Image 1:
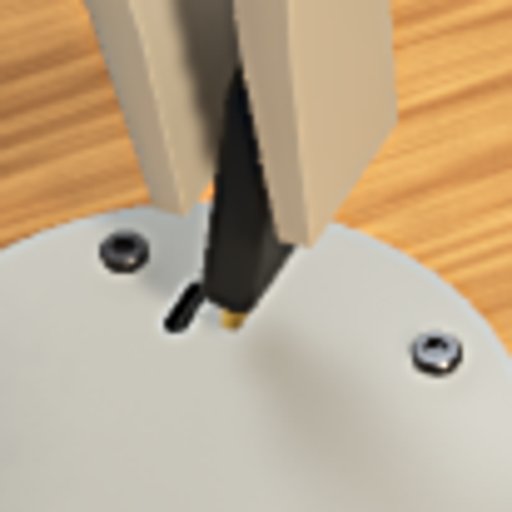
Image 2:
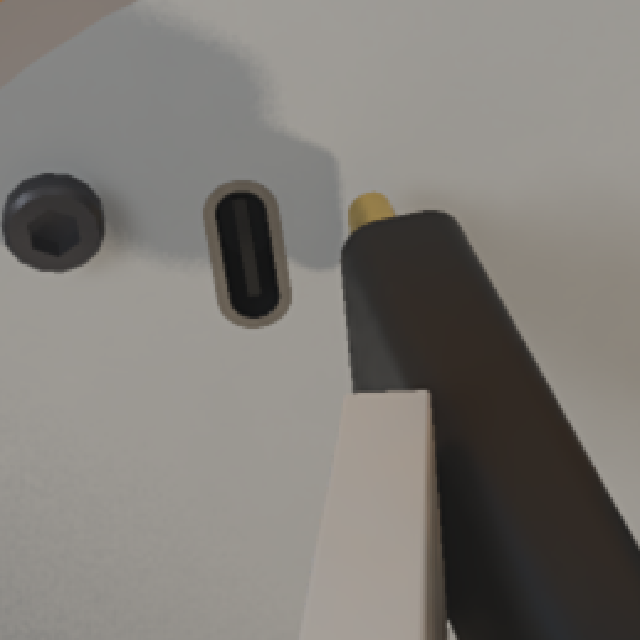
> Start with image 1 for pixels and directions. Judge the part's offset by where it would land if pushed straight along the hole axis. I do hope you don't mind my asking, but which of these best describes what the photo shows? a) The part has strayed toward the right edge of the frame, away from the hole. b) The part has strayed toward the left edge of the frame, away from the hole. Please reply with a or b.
a
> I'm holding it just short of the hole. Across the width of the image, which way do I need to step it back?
To the left.
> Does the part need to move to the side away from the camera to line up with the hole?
Yes
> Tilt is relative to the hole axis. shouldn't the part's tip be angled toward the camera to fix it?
yes
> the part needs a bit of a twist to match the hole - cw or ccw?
ccw
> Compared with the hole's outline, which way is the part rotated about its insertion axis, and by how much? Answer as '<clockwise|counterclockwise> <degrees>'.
clockwise 2
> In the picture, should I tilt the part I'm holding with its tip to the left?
No
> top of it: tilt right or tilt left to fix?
left
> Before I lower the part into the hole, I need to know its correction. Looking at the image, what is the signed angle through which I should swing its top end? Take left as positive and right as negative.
8°
